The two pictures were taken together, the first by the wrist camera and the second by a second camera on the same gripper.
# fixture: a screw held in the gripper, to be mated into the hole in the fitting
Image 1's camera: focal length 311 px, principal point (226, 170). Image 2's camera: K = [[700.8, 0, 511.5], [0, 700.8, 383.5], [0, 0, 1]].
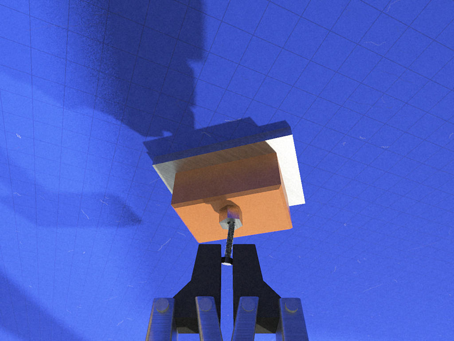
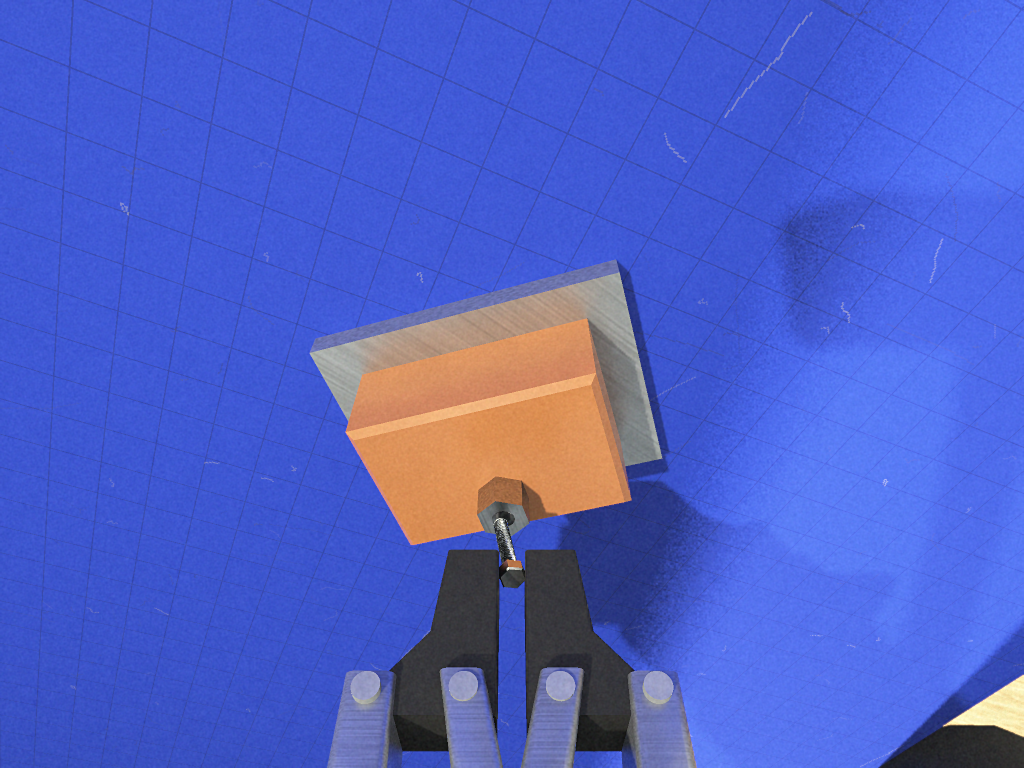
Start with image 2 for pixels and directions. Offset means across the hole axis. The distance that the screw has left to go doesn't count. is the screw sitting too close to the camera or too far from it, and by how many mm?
too far from the camera, 1 mm
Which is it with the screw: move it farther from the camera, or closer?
Move it closer to the camera, 1 mm.
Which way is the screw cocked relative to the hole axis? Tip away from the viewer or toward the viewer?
away
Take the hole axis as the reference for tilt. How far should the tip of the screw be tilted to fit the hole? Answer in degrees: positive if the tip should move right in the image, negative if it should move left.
+8°
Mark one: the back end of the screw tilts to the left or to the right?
right
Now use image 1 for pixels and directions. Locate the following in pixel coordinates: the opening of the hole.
(230, 224)
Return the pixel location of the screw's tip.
(232, 224)
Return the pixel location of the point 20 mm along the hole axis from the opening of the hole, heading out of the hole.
(231, 265)
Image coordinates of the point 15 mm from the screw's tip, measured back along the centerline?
(227, 256)
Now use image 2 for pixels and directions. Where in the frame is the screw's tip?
(500, 523)
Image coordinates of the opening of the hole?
(503, 519)
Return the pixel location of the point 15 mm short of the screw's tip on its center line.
(510, 568)
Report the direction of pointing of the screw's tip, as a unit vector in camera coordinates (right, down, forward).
[-0.14, -0.38, 0.91]
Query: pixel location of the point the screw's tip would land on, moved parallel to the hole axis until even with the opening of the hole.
(500, 521)
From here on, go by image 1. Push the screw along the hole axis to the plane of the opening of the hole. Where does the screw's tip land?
(232, 223)
